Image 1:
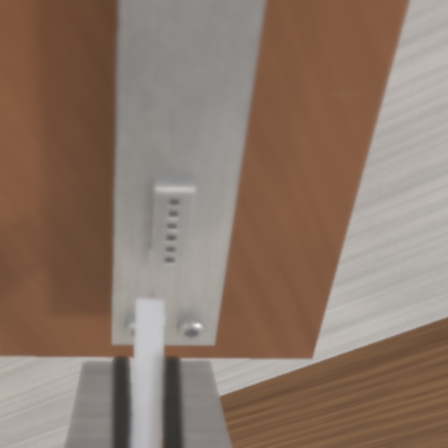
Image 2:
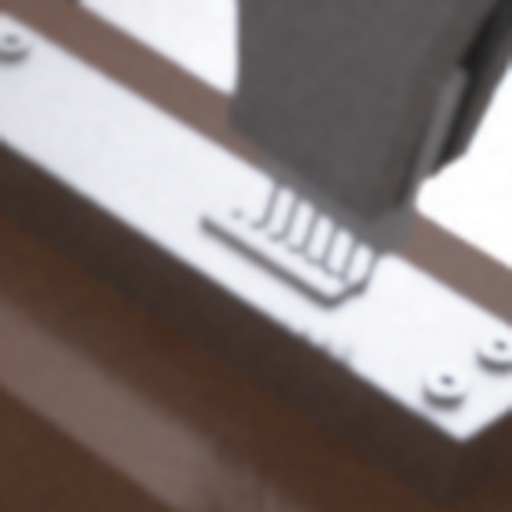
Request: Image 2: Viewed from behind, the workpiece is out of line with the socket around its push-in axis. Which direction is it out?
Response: Counterclockwise
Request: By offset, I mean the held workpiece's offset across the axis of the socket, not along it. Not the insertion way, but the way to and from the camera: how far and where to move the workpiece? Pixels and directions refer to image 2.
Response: 5.5 mm farther from the camera
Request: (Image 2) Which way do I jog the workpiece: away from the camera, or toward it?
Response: away
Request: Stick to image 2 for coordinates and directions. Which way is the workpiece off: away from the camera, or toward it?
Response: toward
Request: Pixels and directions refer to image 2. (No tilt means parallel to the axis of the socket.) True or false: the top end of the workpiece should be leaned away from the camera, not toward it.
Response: True
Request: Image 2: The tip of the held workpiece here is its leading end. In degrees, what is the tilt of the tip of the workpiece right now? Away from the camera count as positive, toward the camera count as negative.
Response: +7.2°
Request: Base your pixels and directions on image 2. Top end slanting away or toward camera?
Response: toward
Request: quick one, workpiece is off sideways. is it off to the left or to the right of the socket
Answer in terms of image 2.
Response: to the right
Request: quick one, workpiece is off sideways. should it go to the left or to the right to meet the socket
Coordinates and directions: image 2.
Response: to the left
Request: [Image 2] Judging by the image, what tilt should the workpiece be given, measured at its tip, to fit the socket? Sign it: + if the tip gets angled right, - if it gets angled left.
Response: 5.7°
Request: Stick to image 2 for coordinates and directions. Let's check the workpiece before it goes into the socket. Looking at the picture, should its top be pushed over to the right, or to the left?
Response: Left
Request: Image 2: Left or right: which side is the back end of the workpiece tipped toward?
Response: Right
